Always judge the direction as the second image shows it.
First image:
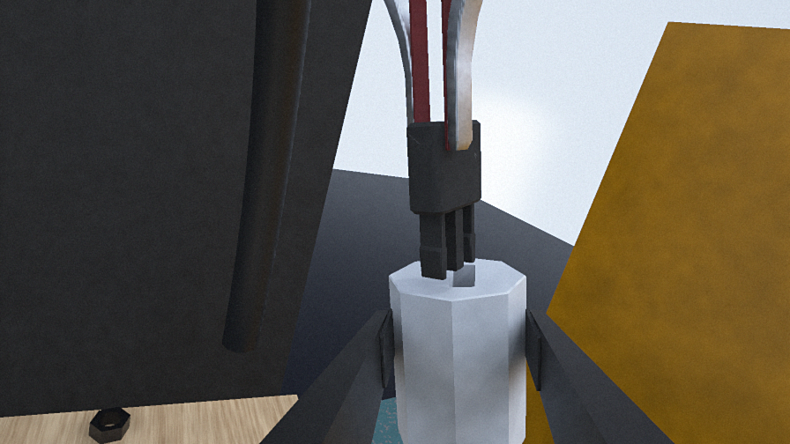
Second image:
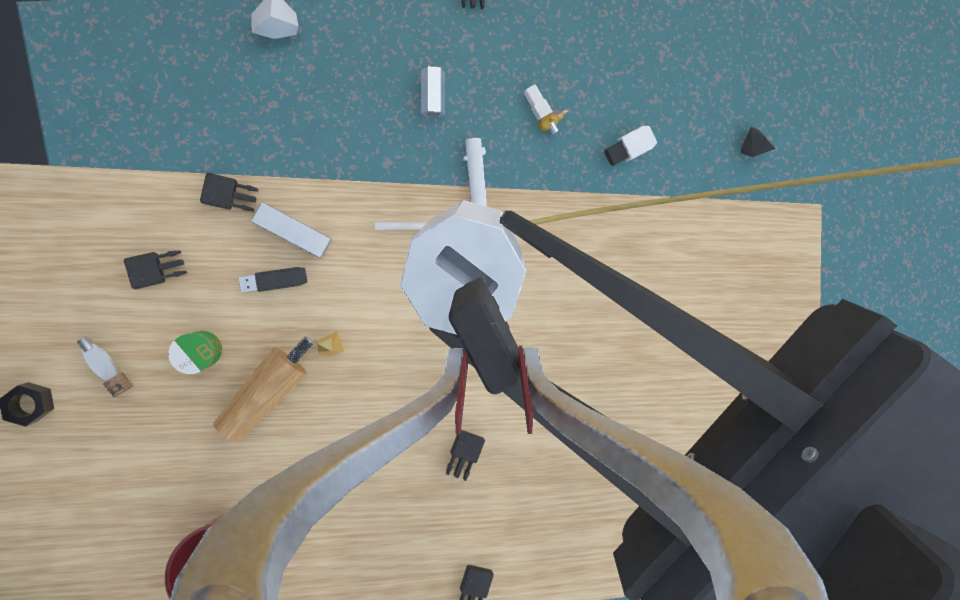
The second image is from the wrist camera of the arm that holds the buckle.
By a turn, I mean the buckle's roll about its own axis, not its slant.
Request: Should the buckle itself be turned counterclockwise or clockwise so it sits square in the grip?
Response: clockwise

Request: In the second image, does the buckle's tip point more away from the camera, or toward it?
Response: away

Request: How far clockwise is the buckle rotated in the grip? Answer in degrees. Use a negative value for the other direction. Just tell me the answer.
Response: -26
